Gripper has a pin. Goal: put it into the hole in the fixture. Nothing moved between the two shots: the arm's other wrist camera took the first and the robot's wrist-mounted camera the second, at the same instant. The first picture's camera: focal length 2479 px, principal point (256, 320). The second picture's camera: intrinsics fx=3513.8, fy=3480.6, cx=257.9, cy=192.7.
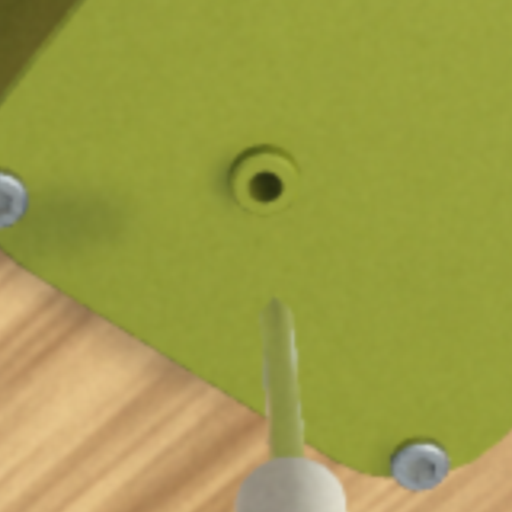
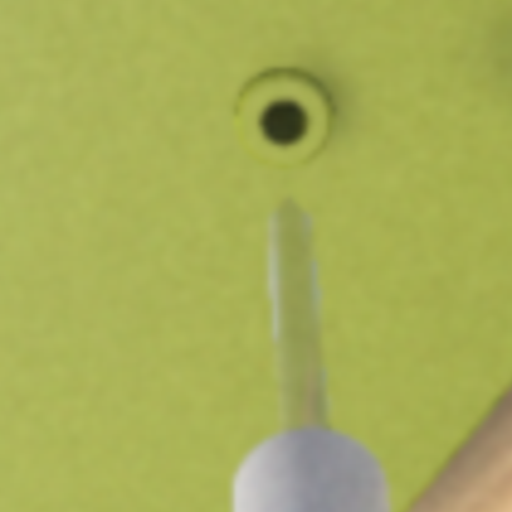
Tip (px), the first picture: (275, 298)
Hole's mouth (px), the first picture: (265, 187)
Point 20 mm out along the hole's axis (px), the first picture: (275, 300)
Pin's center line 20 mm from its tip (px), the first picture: (282, 397)
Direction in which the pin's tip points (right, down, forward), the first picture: [-0.02, -0.40, 0.92]
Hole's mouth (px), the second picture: (284, 122)
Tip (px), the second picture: (288, 199)
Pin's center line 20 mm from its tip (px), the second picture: (298, 341)
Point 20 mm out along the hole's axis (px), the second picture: (287, 198)
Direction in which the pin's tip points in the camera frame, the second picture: [-0.02, -0.40, 0.92]
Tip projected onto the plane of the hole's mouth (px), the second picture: (284, 123)
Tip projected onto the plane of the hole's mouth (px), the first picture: (264, 186)
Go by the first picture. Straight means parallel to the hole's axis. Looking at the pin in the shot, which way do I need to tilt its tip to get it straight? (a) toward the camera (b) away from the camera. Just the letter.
a
